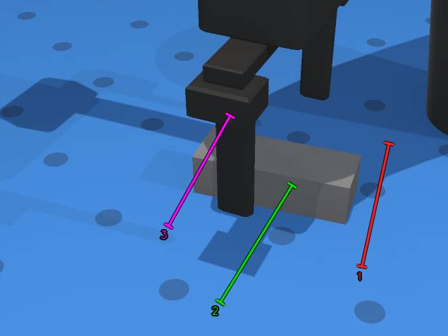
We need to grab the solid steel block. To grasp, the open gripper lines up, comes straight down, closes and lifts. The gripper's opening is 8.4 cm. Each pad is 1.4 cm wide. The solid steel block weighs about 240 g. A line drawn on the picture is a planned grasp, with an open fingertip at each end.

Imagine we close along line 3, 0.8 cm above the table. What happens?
It's held firmly, and lifts cleanly.
